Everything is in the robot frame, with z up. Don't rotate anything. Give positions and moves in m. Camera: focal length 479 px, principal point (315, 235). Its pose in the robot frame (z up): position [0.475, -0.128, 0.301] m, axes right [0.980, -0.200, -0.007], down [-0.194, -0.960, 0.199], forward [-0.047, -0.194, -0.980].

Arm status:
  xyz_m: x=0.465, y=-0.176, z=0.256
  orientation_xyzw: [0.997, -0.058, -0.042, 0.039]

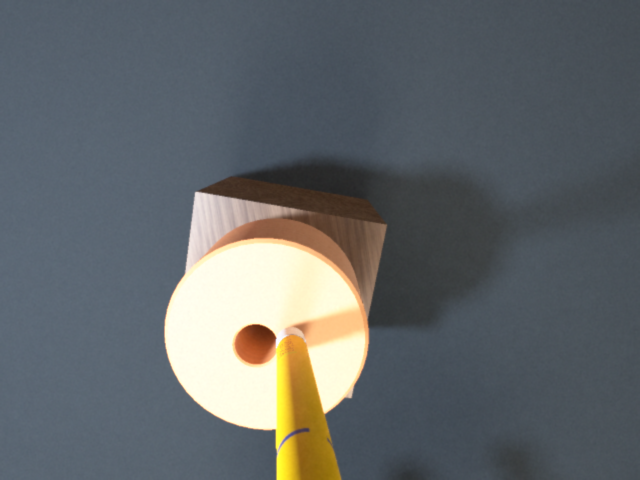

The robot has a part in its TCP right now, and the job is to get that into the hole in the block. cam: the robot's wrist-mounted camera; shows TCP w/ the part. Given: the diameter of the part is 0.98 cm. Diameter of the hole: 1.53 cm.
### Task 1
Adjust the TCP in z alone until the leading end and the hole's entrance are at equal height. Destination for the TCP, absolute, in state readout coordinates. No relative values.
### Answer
x=0.465, y=-0.176, z=0.255
